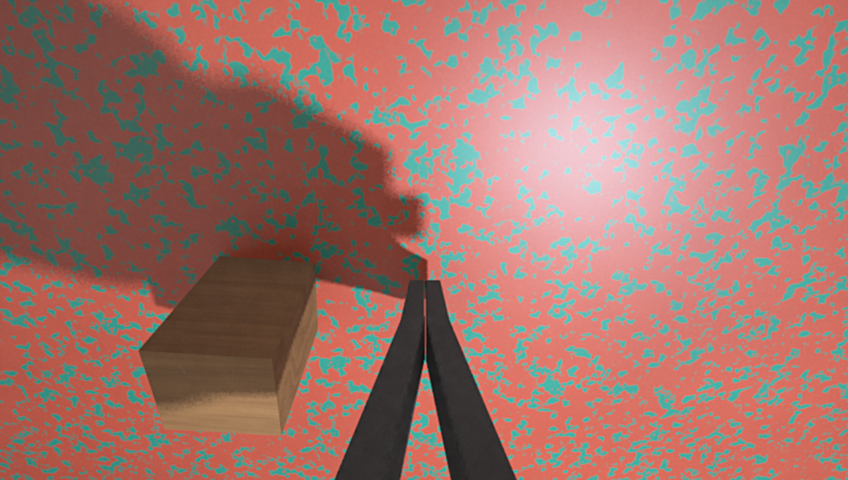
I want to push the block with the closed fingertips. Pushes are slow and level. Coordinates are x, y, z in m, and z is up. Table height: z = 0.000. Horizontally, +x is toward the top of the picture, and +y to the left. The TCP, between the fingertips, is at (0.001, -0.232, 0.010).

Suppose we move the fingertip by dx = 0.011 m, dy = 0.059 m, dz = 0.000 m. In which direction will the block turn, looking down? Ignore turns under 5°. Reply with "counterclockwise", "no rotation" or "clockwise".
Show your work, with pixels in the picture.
The push goes from (424, 300) to (248, 274).
In the picture, it goes mostly left.
The center of mass is at (247, 337). Projected to the push's height, it's at (262, 311).
The push's line passes above the center of mass.
Pushing left, above the center of mass, turns it counterclockwise.
Answer: counterclockwise

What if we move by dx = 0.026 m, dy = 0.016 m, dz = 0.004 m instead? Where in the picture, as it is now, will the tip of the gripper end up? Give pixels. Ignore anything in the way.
(372, 240)

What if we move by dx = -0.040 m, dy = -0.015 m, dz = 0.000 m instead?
(463, 383)
